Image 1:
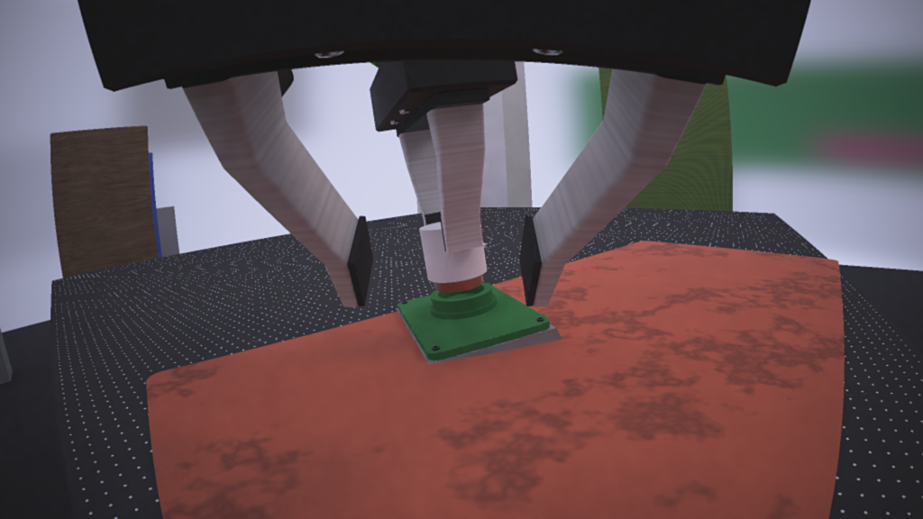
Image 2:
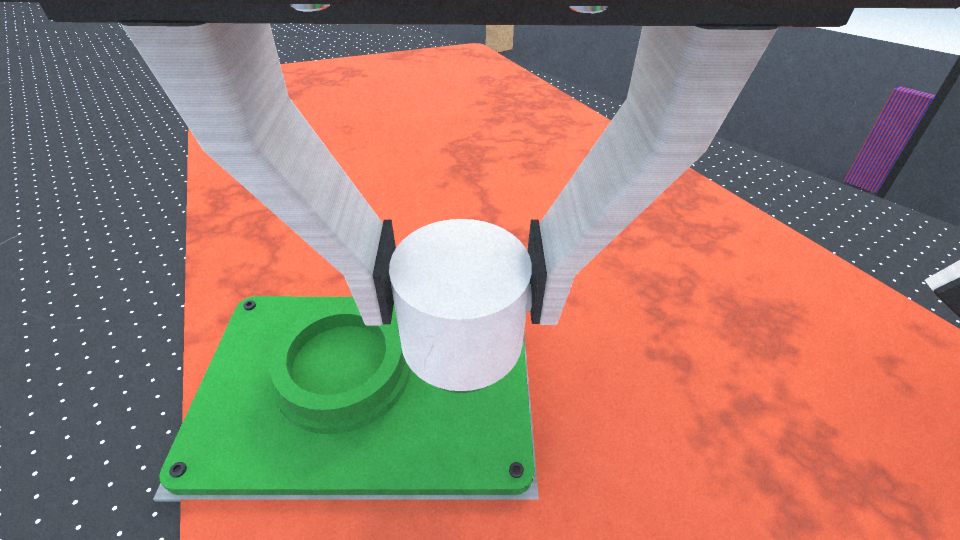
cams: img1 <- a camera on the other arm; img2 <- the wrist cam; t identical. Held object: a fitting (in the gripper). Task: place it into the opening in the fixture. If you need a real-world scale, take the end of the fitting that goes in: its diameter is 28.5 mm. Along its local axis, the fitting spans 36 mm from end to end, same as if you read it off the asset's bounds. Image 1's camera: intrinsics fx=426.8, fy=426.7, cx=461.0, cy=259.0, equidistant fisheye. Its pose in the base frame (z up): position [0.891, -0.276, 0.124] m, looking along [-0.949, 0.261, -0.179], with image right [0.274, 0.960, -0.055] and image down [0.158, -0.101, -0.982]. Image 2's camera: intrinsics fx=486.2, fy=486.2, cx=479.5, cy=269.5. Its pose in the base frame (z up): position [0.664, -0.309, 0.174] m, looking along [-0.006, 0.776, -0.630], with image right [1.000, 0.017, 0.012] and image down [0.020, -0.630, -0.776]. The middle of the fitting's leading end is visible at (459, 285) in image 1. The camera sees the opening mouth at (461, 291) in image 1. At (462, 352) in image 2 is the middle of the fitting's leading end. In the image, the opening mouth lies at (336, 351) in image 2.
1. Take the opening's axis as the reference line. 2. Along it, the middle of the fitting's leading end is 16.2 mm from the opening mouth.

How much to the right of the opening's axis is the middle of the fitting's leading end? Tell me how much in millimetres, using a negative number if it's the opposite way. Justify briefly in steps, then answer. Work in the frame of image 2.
Leading end at (462, 352), opening at (336, 351)
Gap along the axis ≈ 16.2 mm
Pushed straight in, it lands at (463, 382)
Its miss has a component of 118.3 px to the right
Scale that way ≈ 3.14 px/mm
Offset = 118.3 / 3.14 = 37.7 mm
So: 37.7
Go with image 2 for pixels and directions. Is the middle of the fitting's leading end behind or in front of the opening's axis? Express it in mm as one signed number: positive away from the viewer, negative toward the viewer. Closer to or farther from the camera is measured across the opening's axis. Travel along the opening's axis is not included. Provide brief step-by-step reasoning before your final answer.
Image 2: leading end at (462, 352), opening at (336, 351)
Image 1: leading end at (459, 285), opening at (461, 291)
Let g be the gap along the axis, d the offset away from image 2's camera, and s the offset to the right in image 2
s ≈ 37.6 mm
In image 2 it looks -12.5 mm out along the axis: 0.62 g + 0.77 d - 0.14 s = -12.5
In image 1 it looks 3.4 mm out along the axis: 0.96 g + 0.14 d - 0.24 s = 3.4
Solving: g = 16.2 mm, d = -22.5 mm
So: -22.5
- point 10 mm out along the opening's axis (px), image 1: (458, 277)
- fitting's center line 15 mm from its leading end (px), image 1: (455, 260)
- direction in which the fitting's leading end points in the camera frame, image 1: [0.15, 0.97, 0.21]
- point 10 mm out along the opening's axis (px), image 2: (330, 332)
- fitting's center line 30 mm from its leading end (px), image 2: (461, 281)
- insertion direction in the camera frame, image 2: [-0.01, 0.71, 0.71]
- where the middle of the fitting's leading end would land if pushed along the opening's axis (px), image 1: (463, 311)
